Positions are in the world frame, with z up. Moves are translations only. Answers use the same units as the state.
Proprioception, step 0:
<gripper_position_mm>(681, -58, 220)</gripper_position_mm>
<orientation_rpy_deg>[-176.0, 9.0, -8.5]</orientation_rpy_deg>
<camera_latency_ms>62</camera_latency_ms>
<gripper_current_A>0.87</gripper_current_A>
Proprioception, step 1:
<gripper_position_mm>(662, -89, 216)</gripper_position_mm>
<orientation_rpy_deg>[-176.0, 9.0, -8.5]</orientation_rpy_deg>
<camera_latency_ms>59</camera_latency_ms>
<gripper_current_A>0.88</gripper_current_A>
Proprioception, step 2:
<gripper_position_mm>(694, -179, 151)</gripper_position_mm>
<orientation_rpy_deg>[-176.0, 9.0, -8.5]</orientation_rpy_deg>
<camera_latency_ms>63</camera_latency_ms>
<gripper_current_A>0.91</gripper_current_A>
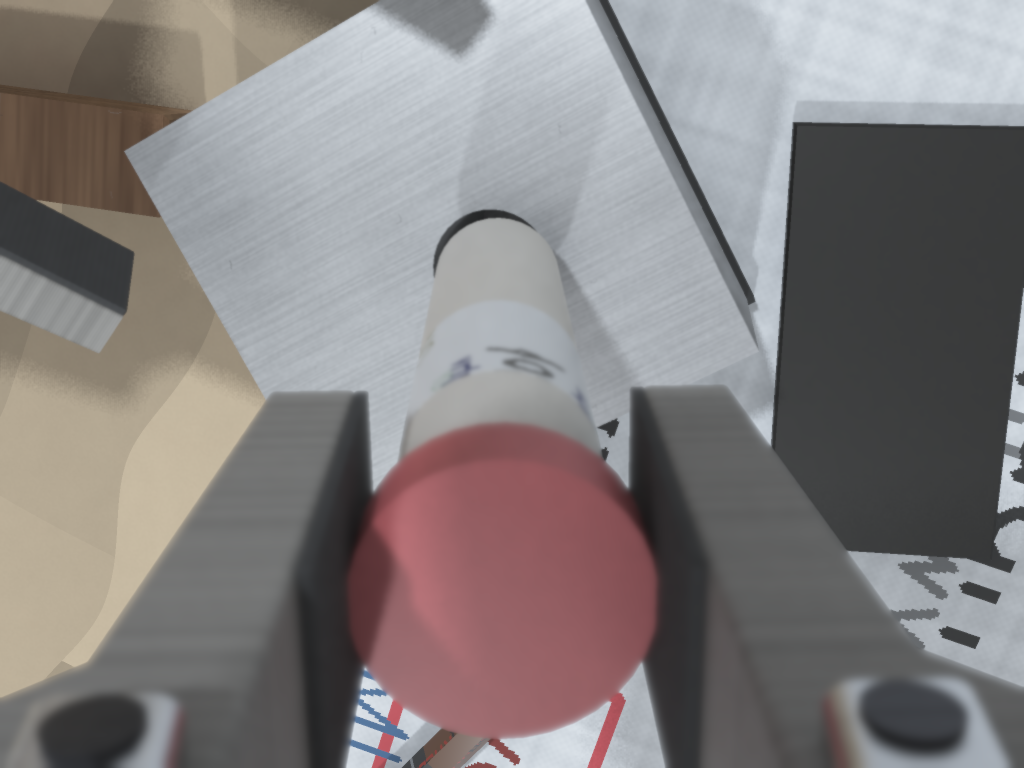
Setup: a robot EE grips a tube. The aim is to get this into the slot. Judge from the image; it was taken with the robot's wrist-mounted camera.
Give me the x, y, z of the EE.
(694, -179, 151)

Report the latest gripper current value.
0.91 A
